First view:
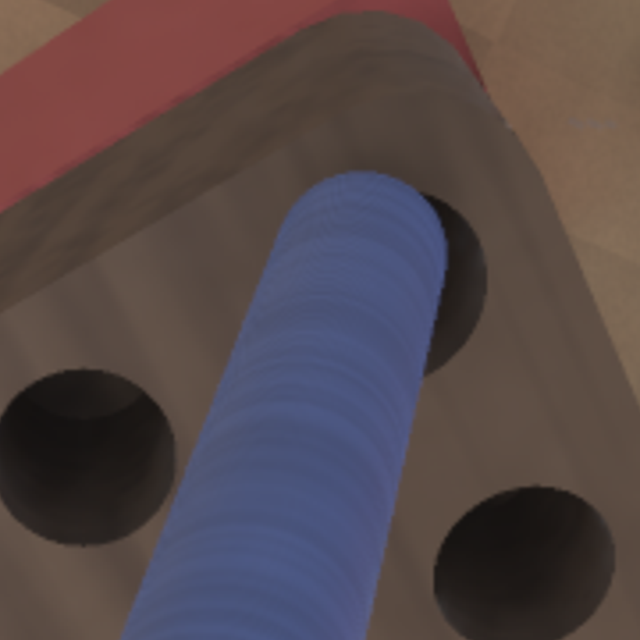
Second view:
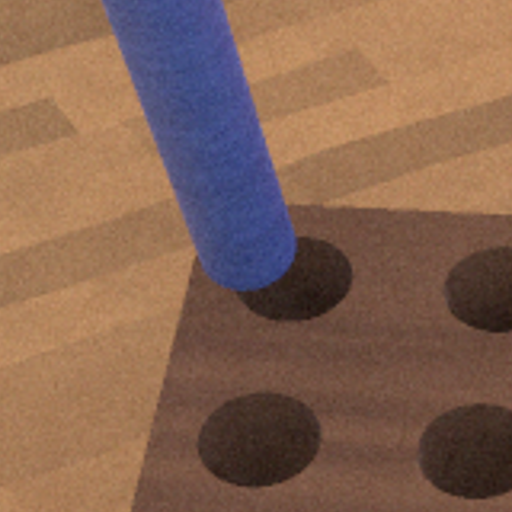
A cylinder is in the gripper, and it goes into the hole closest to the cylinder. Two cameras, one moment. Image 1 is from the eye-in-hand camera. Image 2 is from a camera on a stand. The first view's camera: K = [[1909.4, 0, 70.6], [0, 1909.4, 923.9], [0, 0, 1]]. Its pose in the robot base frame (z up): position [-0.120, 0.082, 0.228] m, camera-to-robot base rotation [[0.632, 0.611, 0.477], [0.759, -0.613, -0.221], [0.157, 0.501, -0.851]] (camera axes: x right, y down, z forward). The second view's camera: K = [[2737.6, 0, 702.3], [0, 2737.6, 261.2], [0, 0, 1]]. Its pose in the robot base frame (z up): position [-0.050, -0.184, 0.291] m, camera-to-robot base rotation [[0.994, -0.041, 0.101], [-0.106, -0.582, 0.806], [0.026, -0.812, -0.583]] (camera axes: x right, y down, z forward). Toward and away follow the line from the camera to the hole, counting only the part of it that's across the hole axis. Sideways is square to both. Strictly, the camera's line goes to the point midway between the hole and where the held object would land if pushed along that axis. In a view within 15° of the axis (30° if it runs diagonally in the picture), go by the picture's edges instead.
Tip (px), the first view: [360, 258]
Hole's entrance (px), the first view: [388, 291]
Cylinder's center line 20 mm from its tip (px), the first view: [322, 383]
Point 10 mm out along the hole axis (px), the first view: [406, 337]
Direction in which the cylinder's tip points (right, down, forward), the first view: [0.23, -0.65, 0.73]
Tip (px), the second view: [247, 248]
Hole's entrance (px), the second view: [294, 278]
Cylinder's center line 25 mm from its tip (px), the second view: [210, 140]
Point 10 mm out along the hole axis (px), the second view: [286, 223]
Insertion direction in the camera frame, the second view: [-0.02, 0.69, 0.73]
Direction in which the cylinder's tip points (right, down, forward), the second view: [0.03, 0.49, 0.87]
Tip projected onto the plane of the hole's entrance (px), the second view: [252, 279]
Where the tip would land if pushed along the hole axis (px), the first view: [351, 234]
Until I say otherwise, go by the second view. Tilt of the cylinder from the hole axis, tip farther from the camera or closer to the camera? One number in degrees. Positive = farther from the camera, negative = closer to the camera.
+13
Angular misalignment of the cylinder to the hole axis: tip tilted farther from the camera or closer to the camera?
Farther
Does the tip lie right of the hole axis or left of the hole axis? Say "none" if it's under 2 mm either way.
Left
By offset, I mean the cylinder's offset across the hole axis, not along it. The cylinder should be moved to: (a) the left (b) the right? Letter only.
b
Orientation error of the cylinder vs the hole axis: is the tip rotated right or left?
Right
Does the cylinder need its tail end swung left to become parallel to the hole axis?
No
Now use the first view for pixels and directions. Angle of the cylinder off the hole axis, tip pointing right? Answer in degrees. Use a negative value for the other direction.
+14
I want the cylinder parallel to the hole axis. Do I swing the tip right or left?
Left
